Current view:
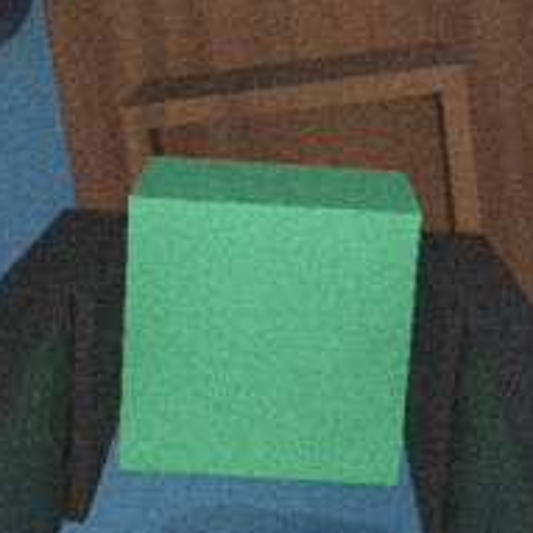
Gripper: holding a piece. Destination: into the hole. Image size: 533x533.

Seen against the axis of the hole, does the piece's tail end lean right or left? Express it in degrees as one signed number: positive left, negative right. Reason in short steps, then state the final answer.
Leading end at (270, 284)
20 mm back along its center line: (266, 343)
If it were straight, that would be at (266, 343)
The difference has a component of 0.5 px right
At about 9.34 px/mm, that's 0.5 / 9.34 = 0.1 mm
Its tail end leans asin(0.1 / 20) = 0° that way
=> 0

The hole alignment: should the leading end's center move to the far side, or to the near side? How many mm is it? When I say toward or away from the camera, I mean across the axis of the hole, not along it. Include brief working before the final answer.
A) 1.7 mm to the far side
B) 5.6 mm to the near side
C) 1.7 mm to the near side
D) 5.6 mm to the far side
Leading end at (270, 284), hole at (313, 251)
Gap along the axis ≈ 8.8 mm
Pushed straight in, it lands at (272, 263)
Its miss has a component of 12.6 px to the far side
Scale that way ≈ 7.4 px/mm
Offset = 12.6 / 7.4 = 1.7 mm
=> C

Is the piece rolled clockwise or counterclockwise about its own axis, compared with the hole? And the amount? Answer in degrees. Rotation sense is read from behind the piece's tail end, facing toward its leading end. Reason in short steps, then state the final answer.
Across its leading end, its midline runs from (146, 277) to (394, 292)
Matched to the hole, that would run from (147, 300) to (394, 269)
So it's rolled about 11° clockwise
=> 11° clockwise
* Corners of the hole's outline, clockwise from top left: (148, 128), (441, 91), (472, 369), (190, 404)
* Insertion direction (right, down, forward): [0.00, -0.19, 0.98]
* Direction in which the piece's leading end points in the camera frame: [0.00, -0.19, 0.98]
